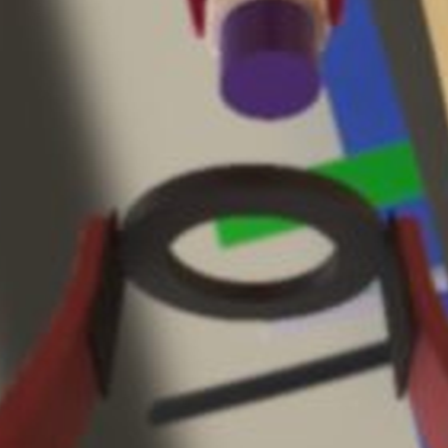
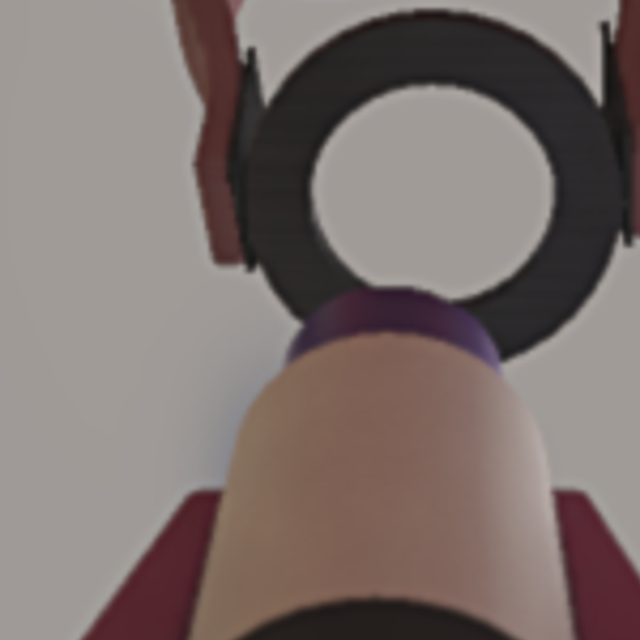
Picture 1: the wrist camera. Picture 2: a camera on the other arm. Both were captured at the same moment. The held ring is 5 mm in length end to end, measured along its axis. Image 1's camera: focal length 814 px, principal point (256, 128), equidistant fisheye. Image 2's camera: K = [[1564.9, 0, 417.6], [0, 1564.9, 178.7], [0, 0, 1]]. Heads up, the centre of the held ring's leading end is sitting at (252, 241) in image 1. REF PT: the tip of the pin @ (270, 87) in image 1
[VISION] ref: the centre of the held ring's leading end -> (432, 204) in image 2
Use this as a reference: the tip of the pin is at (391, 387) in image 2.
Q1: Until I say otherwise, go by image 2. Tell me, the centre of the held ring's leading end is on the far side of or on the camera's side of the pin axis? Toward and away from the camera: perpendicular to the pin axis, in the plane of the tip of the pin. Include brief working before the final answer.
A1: Image 2: leading end at (432, 204), pin at (391, 387)
Image 1: leading end at (252, 241), pin at (270, 87)
Let g be the gap along the axis, d the offset away from image 2's camera, and s the offset to the right in image 2
s ≈ 4.5 mm
In image 2 it looks 23.2 mm out along the axis: 0.45 g - 0.89 d + 0.03 s = 23.2
In image 1 it looks 28.0 mm out along the axis: 0.74 g + 0.67 d + 0.03 s = 28.0
Solving: g = 41.9 mm, d = -4.7 mm
Answer: camera's side
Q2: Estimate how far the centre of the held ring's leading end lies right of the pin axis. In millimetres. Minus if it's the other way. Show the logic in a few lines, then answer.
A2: Leading end at (432, 204), pin at (391, 387)
Gap along the axis ≈ 42.0 mm
Pushed straight on, it lands at (436, 346)
Its miss has a component of 44.3 px right
Scale that way ≈ 9.82 px/mm
Offset = 44.3 / 9.82 = 4.5 mm
Answer: +4.5
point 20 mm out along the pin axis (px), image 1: (274, 159)
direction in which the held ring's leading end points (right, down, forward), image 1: [0.00, -0.77, 0.64]
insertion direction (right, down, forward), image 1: [-0.03, -0.77, 0.64]
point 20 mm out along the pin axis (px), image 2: (394, 308)
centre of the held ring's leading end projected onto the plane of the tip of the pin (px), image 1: (248, 74)
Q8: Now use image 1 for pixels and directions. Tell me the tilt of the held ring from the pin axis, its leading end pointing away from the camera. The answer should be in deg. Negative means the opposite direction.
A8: 0
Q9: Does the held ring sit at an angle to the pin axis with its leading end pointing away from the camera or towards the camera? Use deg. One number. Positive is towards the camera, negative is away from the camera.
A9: 0
